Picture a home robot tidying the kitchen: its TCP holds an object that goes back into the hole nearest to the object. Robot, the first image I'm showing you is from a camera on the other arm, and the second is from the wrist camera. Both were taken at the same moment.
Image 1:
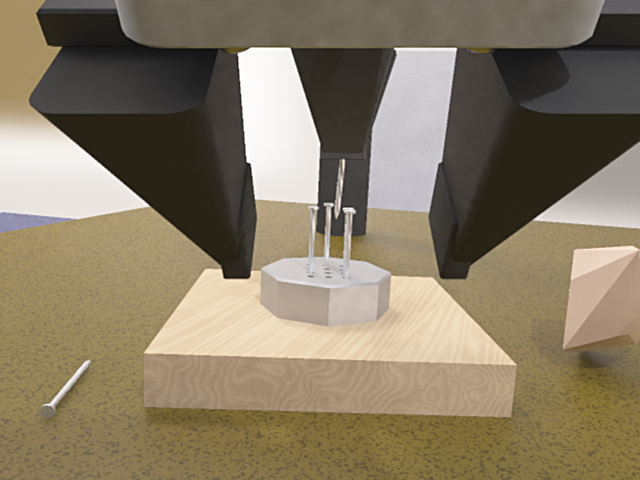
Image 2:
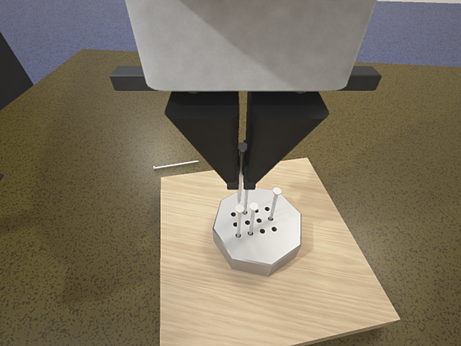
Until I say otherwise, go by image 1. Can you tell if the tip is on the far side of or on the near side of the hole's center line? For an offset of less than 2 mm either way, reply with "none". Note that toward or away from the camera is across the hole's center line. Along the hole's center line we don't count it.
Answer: none
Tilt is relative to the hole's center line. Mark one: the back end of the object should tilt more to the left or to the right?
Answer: left
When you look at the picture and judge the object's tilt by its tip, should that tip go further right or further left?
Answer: The tip should go further right.
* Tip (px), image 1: [336, 218]
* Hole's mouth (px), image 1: [328, 277]
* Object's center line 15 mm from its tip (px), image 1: [339, 186]
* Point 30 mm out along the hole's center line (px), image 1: [331, 214]
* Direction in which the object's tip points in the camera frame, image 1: [-0.10, 0.98, 0.17]
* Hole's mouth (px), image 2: [235, 224]
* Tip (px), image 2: [238, 203]
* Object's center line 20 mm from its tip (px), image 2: [239, 184]
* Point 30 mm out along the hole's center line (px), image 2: [236, 199]
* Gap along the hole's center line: 28 mm
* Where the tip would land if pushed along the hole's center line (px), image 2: [237, 227]
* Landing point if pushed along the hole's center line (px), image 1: [333, 276]
